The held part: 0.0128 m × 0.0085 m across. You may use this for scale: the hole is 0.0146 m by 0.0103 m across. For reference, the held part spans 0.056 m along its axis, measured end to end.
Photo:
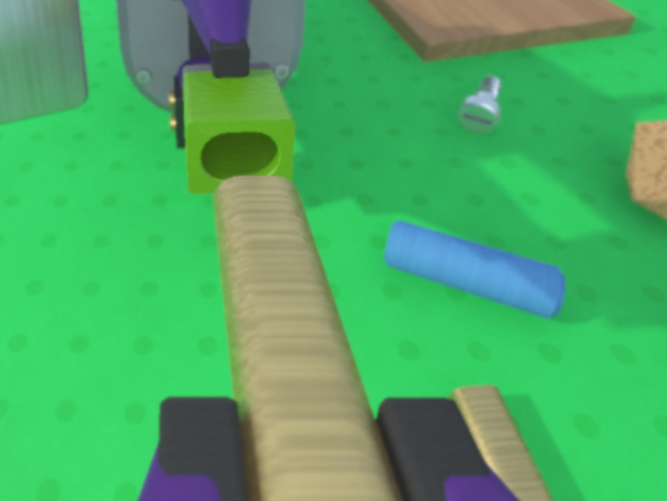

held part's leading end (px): (256, 199)
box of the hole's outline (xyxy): [201, 133, 278, 181]
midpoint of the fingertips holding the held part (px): (304, 422)
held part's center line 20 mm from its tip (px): (278, 303)
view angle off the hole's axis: 32.0°
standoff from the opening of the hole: 21 mm
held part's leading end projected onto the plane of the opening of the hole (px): (240, 131)
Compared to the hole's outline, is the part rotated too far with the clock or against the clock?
with
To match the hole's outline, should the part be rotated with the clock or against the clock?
against
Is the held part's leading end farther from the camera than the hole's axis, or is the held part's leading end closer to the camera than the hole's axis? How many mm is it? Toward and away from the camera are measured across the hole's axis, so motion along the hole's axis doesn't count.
5 mm closer
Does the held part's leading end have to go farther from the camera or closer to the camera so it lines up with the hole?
farther
